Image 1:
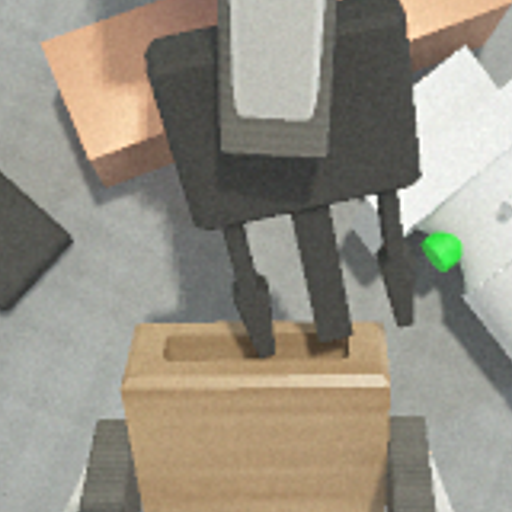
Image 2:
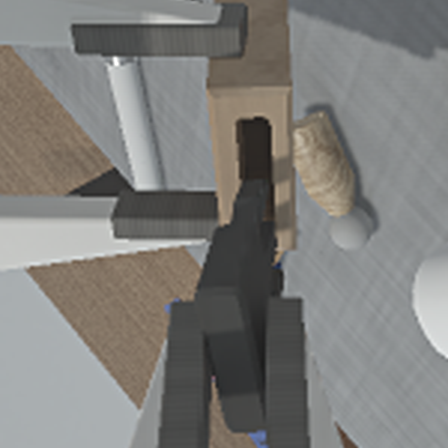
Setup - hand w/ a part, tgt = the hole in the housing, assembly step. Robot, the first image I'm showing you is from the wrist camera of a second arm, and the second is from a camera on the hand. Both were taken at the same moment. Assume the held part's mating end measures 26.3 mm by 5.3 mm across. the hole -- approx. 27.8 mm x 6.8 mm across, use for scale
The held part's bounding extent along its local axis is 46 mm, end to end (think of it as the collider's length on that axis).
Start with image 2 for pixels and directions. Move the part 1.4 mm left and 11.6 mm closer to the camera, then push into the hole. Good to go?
Not yet. Swing the part's tail end 6.3° right and 8.6° farther from the camera, pivoting on its tip. Roll it 7.2° clockwise, as seen from its tail end. Then make that move, and guide it straight in.

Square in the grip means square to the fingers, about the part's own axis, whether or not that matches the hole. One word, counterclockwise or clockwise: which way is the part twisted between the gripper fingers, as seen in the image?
counterclockwise

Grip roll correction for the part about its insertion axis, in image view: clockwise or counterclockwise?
clockwise

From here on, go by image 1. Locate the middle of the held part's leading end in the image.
(334, 330)

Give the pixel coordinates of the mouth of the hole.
(257, 346)

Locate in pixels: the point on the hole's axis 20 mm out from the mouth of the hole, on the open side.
(249, 227)

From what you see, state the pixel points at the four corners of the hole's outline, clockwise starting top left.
(166, 334), (348, 332), (349, 359), (161, 361)

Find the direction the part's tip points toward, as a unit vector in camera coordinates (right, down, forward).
[0.14, 0.66, 0.74]

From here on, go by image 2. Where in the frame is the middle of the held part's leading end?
(263, 231)

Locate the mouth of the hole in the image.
(256, 178)

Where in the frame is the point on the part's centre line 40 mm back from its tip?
(238, 344)

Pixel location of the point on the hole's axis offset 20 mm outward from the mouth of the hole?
(256, 240)

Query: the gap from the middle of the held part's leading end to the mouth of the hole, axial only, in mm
2.3 mm

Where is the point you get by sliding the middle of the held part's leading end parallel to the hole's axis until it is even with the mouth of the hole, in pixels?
(263, 225)

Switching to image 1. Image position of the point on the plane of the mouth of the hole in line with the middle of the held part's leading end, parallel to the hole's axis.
(334, 342)

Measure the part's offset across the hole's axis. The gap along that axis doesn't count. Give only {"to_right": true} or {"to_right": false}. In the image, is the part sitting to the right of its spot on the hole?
{"to_right": true}

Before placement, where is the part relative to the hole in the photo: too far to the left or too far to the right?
It's too far to the right.
